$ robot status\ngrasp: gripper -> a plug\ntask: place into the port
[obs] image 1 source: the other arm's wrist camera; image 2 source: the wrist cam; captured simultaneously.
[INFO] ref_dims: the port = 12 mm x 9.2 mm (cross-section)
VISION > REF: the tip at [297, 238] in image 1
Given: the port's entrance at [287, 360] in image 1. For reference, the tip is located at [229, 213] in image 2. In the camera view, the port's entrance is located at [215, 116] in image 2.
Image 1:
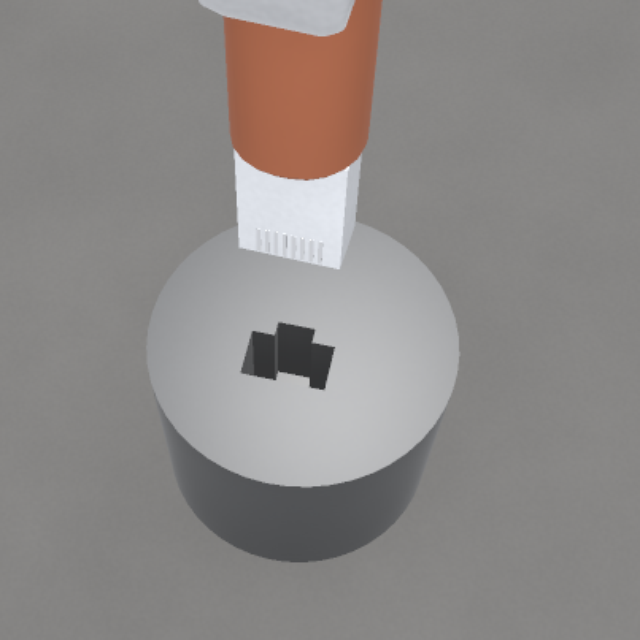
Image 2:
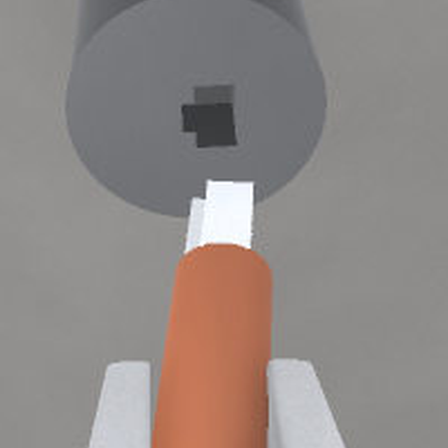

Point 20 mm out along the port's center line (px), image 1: [289, 280]
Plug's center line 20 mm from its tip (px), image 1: [300, 92]
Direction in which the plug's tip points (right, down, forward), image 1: [0.03, 0.48, 0.88]
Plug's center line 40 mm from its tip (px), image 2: [211, 417]
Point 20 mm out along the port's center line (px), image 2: [222, 181]
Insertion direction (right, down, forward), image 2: [-0.01, -0.52, 0.85]
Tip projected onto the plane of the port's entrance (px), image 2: [218, 111]
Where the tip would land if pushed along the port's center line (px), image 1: [293, 364]
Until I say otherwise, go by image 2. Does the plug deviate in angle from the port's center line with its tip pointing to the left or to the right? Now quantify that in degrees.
Right, 6.7°
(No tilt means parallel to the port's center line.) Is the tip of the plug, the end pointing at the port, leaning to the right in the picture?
Yes
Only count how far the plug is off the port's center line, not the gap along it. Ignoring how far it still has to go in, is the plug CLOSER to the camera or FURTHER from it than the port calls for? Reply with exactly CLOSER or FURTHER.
CLOSER
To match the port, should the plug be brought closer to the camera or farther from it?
Farther
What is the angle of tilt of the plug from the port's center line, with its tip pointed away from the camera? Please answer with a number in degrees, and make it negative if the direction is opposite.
-1.3
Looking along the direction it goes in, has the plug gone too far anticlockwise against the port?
No
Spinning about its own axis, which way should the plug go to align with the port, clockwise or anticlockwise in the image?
It should go anticlockwise.
